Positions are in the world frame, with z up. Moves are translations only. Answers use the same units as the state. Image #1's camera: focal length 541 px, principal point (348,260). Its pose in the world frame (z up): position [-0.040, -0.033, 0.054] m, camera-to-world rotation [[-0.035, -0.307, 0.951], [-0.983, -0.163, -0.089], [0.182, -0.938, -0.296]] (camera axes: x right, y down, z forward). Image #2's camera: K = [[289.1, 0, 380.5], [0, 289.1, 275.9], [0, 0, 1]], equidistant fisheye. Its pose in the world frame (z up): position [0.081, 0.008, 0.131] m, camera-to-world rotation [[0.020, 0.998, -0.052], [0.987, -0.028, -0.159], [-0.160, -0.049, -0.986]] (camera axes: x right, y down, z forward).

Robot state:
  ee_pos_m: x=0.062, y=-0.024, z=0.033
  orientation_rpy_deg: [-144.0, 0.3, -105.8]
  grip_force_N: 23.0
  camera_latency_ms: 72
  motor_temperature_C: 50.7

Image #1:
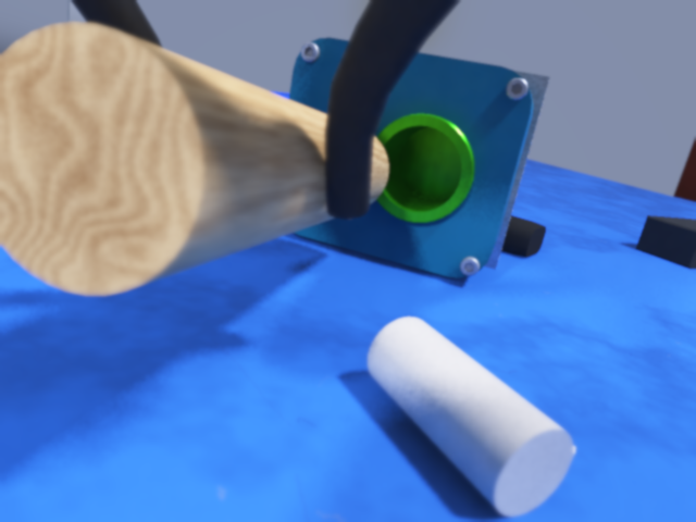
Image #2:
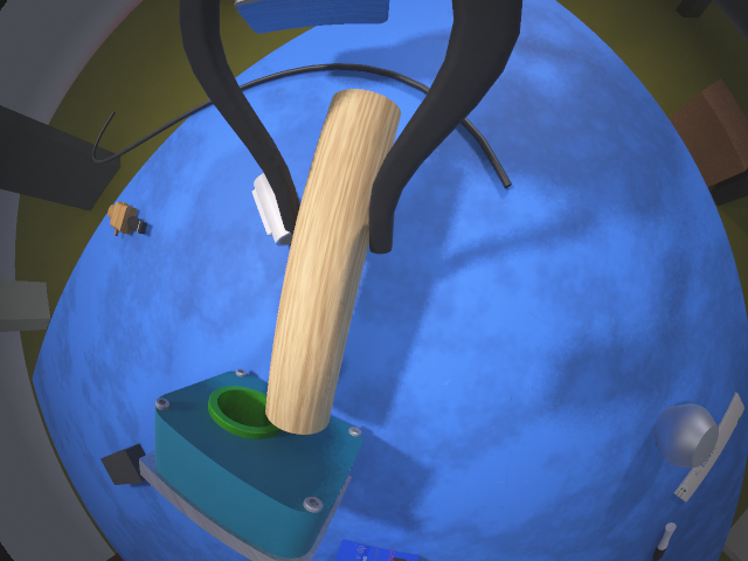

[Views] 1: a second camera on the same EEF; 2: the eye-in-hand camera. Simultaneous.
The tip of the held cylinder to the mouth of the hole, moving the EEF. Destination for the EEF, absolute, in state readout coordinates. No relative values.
x=0.061, y=-0.046, z=0.037
